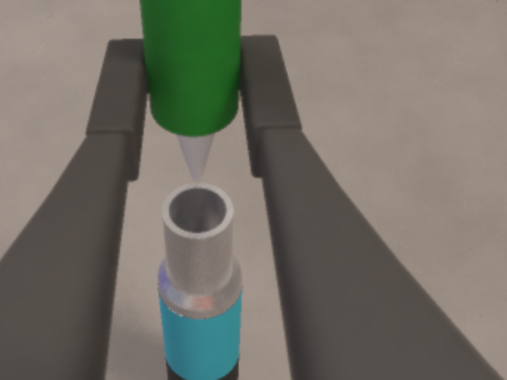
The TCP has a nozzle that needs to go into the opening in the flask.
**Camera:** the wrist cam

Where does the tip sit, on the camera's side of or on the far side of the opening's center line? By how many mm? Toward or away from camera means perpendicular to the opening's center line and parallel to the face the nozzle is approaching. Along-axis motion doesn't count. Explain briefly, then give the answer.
Tip at (197, 177), opening at (197, 209)
Gap along the axis ≈ 8.4 mm
Pushed straight in, it lands at (197, 202)
Its miss has a component of 7.6 px away from the camera
Scale that way ≈ 3.47 px/mm
Offset = 7.6 / 3.47 = 2.2 mm
Final answer: far side, 2.2 mm
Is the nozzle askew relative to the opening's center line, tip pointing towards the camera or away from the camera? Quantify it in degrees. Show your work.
If it were straight, the nozzle would be seen about 41° from end-on
It's seen about 40° from end-on
Its tail end leans 41 - 40 = 1° towards the camera, so its tip points away from the camera
Final answer: away, 1 deg
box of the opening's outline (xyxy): [168, 187, 226, 232]
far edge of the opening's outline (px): (196, 187)
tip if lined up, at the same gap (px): (196, 185)
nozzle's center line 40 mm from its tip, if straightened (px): (192, 27)
